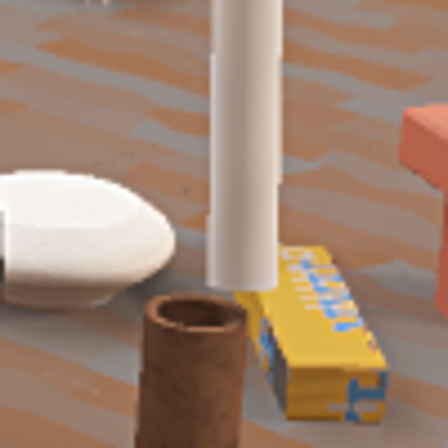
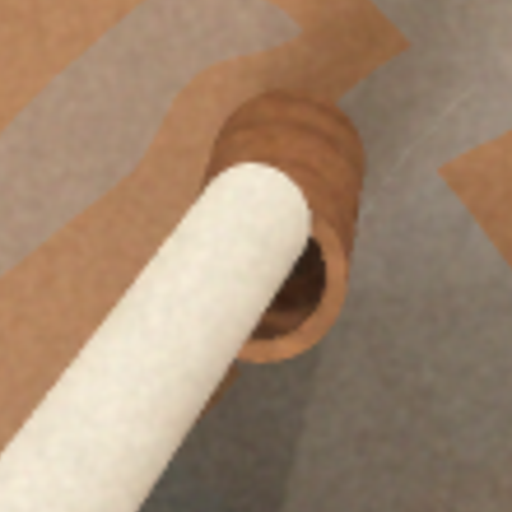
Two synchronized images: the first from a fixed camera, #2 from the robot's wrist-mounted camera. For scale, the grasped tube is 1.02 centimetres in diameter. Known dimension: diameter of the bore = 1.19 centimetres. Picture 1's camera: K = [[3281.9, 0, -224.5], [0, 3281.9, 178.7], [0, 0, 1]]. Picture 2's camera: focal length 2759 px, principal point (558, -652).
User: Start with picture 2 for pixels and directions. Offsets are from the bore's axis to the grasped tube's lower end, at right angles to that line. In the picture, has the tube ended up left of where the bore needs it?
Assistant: Yes

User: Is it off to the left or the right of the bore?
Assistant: left

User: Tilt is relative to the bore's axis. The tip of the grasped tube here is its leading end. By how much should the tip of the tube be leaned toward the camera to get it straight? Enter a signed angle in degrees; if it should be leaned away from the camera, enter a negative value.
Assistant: -3°

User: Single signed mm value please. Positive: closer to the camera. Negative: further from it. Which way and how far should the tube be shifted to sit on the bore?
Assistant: -6.5

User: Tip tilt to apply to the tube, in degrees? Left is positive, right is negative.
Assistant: +9°
